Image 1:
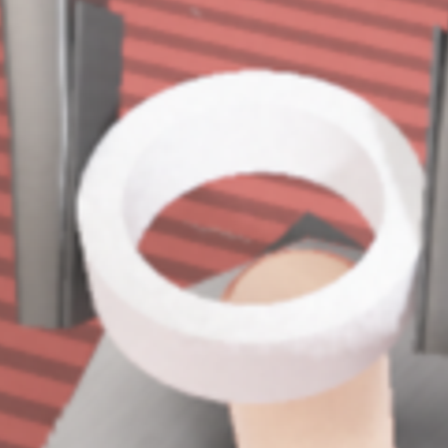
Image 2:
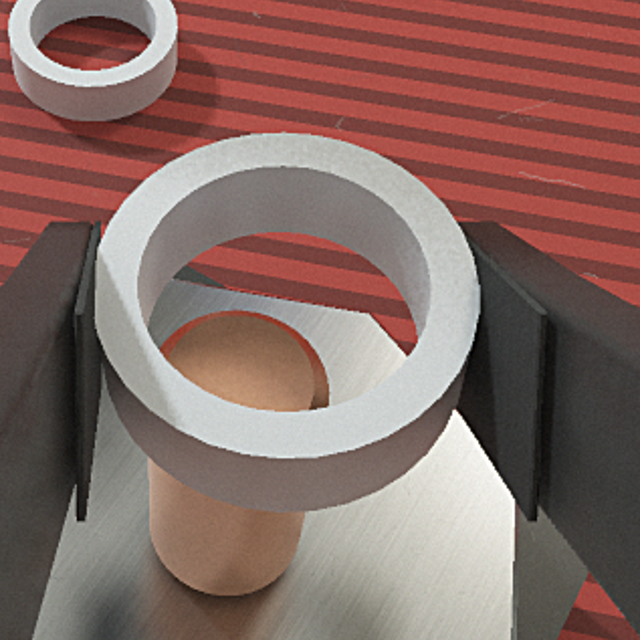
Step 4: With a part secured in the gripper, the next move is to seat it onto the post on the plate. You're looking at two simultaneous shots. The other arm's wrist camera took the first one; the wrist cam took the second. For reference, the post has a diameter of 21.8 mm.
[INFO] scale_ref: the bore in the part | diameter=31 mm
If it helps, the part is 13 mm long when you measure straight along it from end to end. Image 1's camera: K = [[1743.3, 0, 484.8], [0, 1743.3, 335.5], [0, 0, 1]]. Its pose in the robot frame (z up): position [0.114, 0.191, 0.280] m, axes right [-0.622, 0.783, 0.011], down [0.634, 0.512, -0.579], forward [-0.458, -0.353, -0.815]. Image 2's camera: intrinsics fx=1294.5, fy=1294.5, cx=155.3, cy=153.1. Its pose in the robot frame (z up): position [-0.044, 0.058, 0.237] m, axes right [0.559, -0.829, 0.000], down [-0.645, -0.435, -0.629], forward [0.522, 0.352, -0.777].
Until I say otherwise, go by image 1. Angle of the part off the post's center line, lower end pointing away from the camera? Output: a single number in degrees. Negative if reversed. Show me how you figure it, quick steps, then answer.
If it were straight, the part would be seen about 38° from end-on
It's seen about 37° from end-on
Its top leans 38 - 37 = 1° nearer to the camera, so its lower end points further from the camera
Answer: +1
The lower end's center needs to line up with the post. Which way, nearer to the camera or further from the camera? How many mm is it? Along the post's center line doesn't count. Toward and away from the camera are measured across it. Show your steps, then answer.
Image 1: lower end at [258, 266], post at [298, 306]
Image 2: lower end at [281, 342], post at [239, 379]
Let g be the gap along the axis, d the offset away from image 1's camera, and s the offset to the right in image 1
s ≈ -4.2 mm
In image 1 it looks 5.6 mm out along the axis: 0.6 g + 0.8 d + 0.01 s = 5.6
In image 2 it looks 4.6 mm out along the axis: 0.49 g - 0.81 d - 0.33 s = 4.6
Solving: g = 8.1 mm, d = 1.0 mm
Answer: nearer, 1.0 mm
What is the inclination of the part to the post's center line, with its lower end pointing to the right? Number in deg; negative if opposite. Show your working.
Lower end at [258, 266]
10 mm back along its center line: [255, 215]
If it were straight, that would be at [250, 214]
The difference has a component of 4.9 px to the right
At about 8.44 px/mm, that's 4.9 / 8.44 = 0.6 mm
Its top leans asin(0.6 / 10) = 3° that way, so its lower end points to the left
Answer: -3
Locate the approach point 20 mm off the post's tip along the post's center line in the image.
[285, 206]
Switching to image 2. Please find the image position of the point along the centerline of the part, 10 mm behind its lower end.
[282, 295]
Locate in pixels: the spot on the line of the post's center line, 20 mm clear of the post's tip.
[248, 286]
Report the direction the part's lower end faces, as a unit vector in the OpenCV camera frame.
[0.06, 0.63, 0.77]
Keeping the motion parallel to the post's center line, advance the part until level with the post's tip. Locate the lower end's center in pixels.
[275, 378]
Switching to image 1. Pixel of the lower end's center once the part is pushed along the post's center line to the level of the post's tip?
[264, 305]
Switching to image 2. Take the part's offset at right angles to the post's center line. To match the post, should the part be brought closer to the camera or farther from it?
Closer
